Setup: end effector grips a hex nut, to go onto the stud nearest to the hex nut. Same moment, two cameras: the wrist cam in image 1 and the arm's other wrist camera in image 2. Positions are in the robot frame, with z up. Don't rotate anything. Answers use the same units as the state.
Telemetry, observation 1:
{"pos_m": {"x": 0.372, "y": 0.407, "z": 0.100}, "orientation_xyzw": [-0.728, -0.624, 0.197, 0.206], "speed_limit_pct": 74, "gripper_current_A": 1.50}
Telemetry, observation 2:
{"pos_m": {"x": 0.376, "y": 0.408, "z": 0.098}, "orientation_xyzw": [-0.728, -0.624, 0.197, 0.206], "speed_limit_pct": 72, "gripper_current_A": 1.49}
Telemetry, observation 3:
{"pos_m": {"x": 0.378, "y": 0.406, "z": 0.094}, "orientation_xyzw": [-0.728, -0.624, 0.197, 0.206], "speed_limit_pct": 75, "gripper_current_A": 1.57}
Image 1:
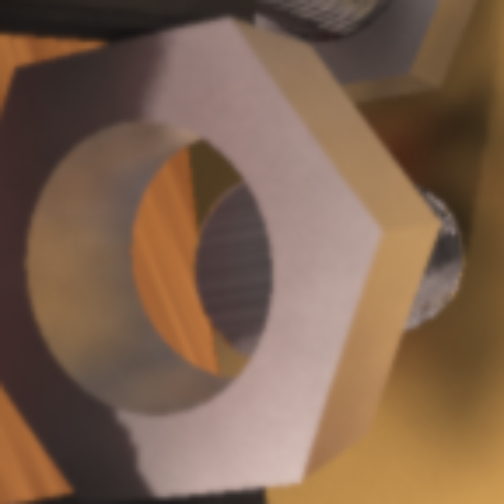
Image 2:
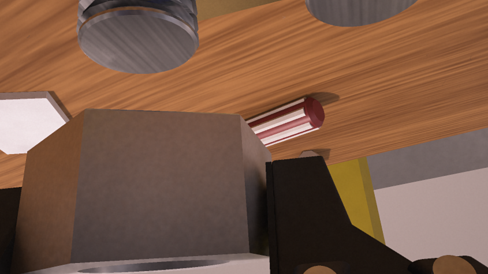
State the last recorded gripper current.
1.57 A

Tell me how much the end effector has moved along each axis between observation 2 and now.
{"x": 0.002, "y": -0.002, "z": -0.004}
